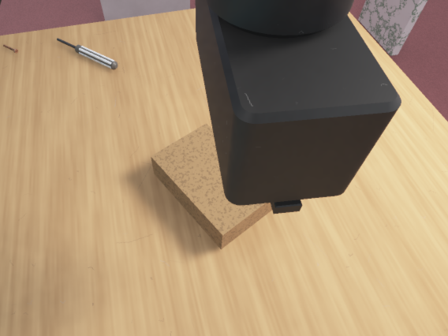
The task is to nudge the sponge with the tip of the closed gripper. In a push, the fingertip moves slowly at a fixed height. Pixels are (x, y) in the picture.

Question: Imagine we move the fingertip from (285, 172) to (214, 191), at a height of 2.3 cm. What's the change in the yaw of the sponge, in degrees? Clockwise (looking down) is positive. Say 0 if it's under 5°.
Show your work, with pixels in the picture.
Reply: In the picture, it goes mostly left.
The center of mass is at (213, 182). Projected to the push's height, it's at (213, 177).
The push's line passes below the center of mass.
Pushing left, below the center of mass, turns it clockwise.
Answer: 36
